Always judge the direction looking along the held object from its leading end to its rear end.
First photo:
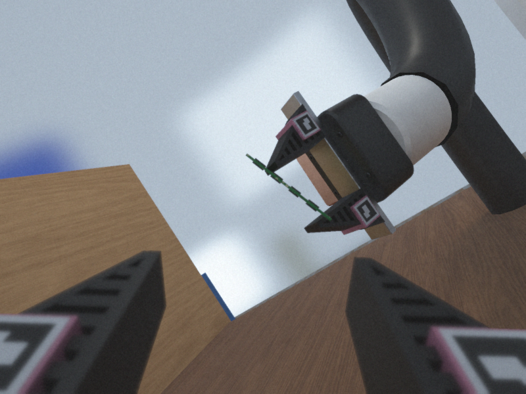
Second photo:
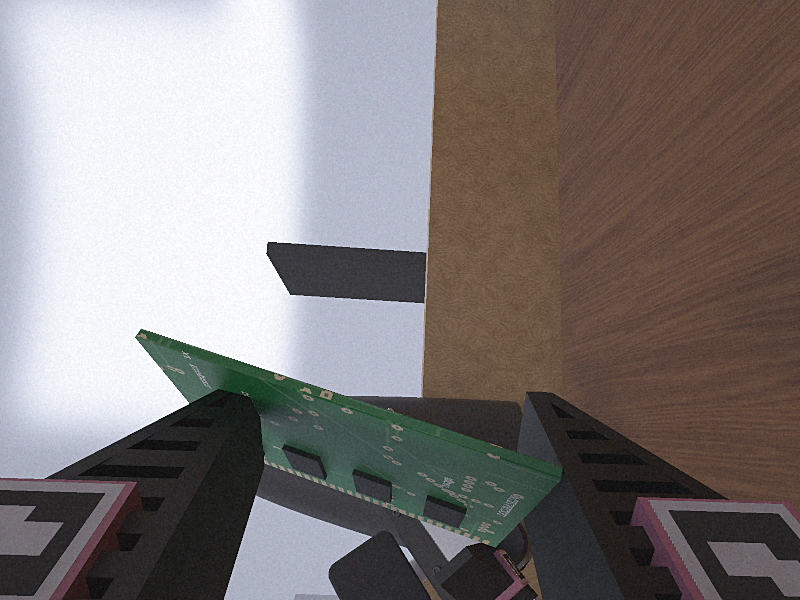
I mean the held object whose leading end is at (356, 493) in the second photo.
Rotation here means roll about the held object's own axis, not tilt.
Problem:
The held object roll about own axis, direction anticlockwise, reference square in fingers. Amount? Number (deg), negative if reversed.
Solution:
18
